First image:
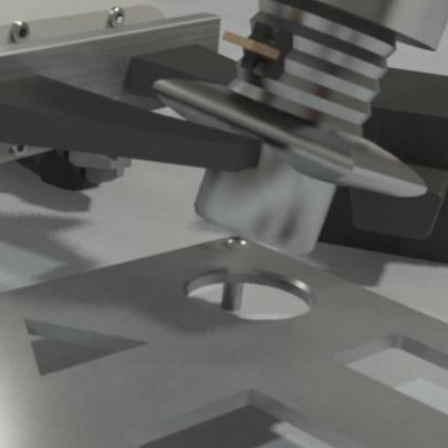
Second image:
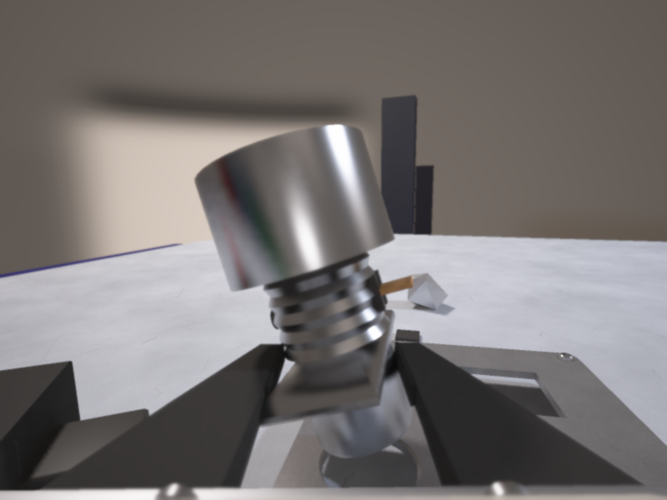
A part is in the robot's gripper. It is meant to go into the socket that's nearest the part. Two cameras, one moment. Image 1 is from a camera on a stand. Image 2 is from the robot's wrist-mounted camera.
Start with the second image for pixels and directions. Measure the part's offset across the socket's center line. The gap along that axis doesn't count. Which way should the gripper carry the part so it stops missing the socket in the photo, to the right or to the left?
It should carry it to the right.
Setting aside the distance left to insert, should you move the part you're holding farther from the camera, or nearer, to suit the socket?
Farther
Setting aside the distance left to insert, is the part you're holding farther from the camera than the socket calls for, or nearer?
Nearer
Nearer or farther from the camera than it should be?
nearer
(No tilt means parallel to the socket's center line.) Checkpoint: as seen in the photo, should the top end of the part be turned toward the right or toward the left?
right
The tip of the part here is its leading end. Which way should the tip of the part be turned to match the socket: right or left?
Left
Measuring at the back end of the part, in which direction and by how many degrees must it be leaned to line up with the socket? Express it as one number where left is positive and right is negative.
-17°
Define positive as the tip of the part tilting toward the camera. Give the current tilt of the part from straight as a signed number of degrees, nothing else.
5
